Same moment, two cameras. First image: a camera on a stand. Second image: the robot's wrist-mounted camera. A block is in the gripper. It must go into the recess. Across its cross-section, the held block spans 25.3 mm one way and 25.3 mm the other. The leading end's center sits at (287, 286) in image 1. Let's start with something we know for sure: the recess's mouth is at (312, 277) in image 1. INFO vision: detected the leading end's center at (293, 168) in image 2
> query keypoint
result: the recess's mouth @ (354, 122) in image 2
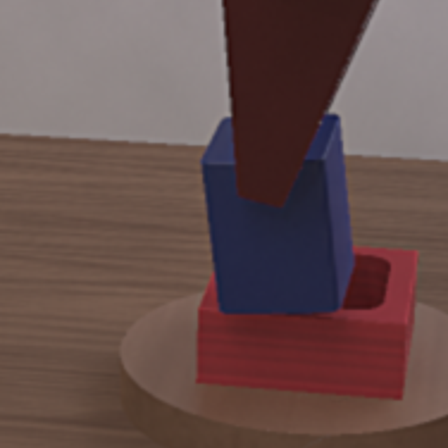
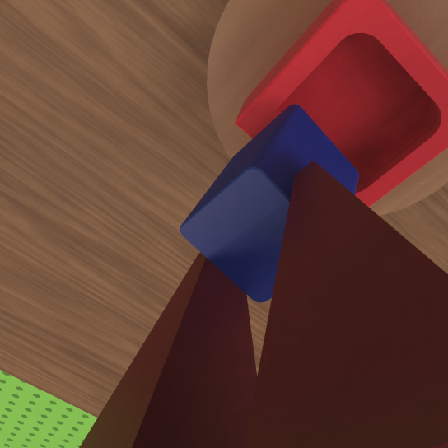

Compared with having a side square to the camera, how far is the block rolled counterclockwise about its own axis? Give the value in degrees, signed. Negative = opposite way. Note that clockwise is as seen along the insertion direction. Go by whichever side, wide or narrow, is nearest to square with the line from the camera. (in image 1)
-12
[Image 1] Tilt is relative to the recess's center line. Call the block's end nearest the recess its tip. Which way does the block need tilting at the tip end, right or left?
Left
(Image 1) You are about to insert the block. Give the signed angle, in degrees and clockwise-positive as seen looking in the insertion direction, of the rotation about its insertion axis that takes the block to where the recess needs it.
-3°
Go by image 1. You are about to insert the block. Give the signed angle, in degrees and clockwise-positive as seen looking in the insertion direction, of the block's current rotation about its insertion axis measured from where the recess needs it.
+3°
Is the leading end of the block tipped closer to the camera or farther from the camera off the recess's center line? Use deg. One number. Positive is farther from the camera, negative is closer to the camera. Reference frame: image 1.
4
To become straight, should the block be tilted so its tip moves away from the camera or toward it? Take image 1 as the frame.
It should be tilted so its tip moves toward the camera.
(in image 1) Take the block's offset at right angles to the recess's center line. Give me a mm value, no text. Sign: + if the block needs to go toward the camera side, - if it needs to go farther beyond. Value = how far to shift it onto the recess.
-17.6
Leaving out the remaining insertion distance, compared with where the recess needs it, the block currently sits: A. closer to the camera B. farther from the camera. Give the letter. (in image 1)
A
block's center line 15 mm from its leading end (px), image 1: (280, 220)
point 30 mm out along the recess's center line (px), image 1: (317, 145)
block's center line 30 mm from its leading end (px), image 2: (261, 233)
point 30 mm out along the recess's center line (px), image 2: (358, 183)
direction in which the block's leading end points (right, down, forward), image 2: [0.27, -0.59, 0.77]
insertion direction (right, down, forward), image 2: [0.12, -0.62, 0.78]
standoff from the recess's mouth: 4.7 mm
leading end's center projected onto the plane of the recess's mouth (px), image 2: (294, 159)
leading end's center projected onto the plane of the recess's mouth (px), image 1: (286, 307)
